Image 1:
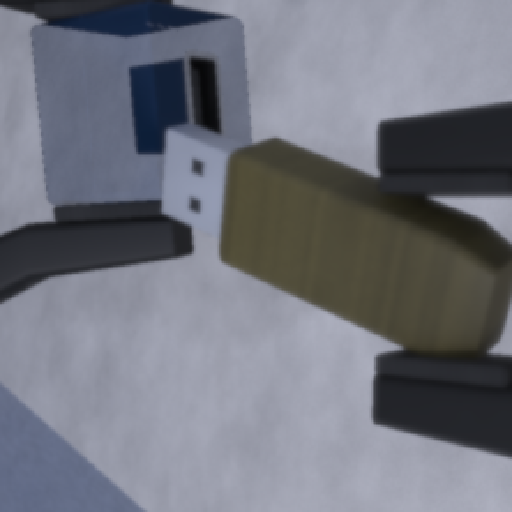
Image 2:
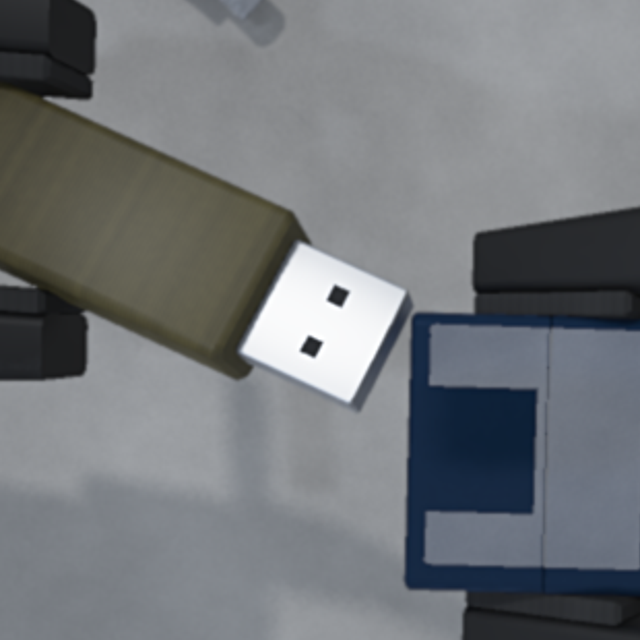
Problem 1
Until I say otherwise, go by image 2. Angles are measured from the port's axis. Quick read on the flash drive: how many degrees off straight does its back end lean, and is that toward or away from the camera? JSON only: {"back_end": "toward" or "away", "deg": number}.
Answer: {"back_end": "away", "deg": 5.6}
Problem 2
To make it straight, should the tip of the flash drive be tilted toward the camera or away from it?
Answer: The tip should be tilted 5.6° away from the camera.
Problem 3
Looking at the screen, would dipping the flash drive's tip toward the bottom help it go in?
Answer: No
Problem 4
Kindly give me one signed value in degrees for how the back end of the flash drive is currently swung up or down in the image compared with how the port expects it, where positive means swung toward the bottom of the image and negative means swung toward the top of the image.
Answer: -22.7°
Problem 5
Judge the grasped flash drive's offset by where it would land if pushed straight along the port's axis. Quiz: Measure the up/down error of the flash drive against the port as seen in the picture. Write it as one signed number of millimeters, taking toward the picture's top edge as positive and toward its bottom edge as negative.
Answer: +9.0 mm
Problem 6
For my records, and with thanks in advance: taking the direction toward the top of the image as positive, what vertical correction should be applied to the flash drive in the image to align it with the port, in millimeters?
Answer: -9.0 mm
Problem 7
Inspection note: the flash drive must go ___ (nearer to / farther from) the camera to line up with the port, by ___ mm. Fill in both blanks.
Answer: Farther from, 9.1 mm
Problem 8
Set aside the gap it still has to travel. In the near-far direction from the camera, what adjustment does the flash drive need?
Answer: Move it farther from the camera.
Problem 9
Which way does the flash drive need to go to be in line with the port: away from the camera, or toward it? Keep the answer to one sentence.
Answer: It needs to go away from the camera.
